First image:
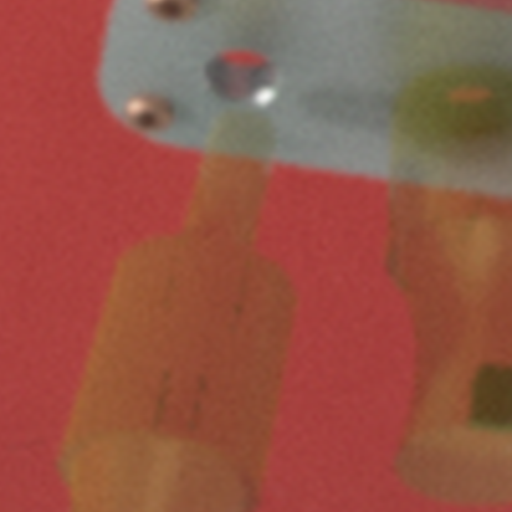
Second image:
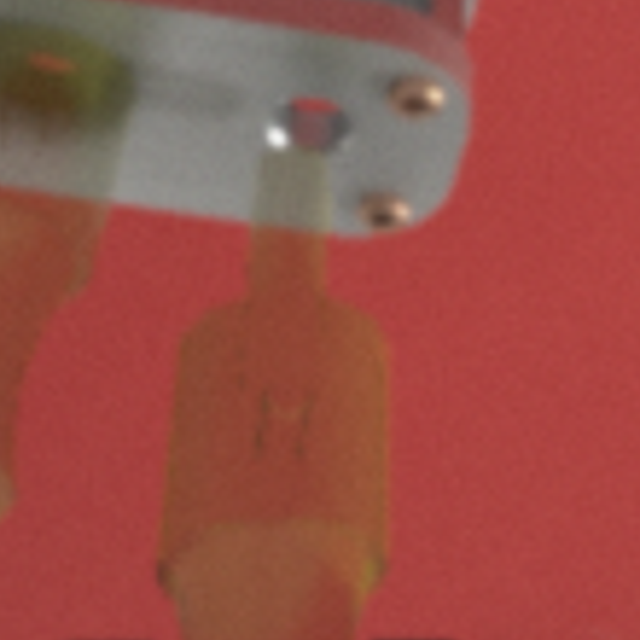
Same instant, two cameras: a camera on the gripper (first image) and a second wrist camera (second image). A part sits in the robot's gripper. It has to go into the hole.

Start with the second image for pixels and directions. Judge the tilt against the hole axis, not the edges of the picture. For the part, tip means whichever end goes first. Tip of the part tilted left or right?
Left
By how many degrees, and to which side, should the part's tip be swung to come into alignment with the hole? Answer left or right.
6 degrees, right
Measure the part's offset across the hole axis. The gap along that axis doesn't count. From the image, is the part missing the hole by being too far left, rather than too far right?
Yes
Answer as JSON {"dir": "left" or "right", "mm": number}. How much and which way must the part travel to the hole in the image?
{"dir": "right", "mm": 1.1}
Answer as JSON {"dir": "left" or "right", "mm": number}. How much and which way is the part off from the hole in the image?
{"dir": "left", "mm": 1.1}
